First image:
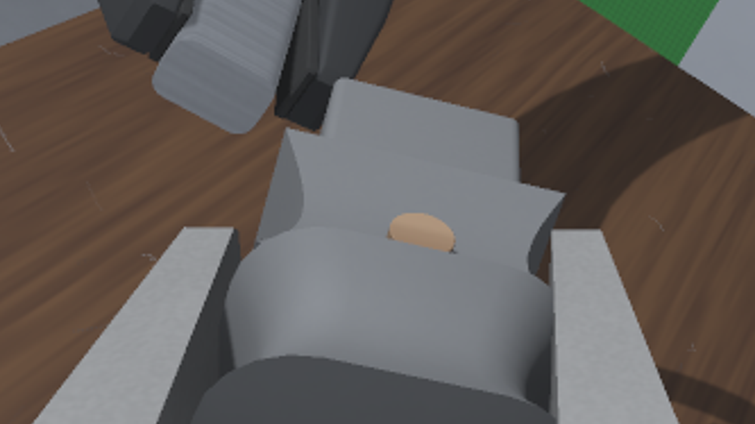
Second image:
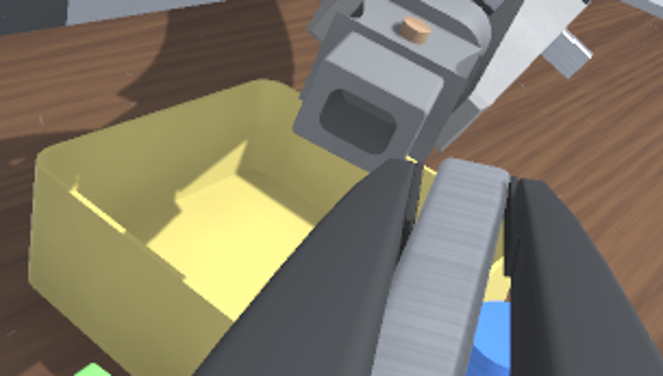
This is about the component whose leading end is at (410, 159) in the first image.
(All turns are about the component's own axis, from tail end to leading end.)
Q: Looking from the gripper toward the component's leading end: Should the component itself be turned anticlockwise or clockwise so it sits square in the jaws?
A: anticlockwise

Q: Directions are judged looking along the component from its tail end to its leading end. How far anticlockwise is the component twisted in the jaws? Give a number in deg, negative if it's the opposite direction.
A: -15.8
